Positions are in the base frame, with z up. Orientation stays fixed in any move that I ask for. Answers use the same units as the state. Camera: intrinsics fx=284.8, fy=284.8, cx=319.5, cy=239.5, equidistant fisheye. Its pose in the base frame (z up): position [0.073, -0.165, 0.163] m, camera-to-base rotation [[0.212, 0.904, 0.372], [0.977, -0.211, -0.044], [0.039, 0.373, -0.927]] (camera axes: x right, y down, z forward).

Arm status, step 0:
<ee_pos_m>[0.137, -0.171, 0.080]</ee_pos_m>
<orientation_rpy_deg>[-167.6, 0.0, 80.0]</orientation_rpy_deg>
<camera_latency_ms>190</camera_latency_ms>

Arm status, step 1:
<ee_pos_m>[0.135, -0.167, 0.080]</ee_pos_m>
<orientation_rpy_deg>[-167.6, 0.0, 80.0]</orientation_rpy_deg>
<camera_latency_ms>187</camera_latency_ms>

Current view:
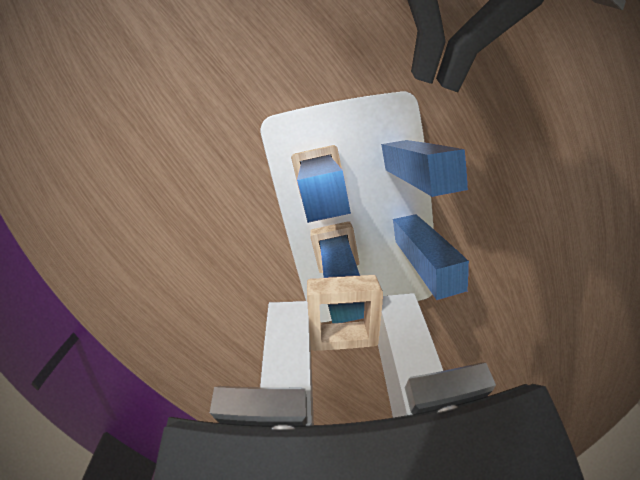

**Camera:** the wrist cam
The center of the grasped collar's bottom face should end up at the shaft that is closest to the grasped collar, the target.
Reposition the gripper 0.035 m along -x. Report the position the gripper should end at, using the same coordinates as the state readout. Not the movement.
[0.100, -0.167, 0.080]

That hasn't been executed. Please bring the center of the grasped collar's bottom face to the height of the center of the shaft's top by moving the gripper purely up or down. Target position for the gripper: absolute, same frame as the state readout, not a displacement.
[0.135, -0.167, 0.073]
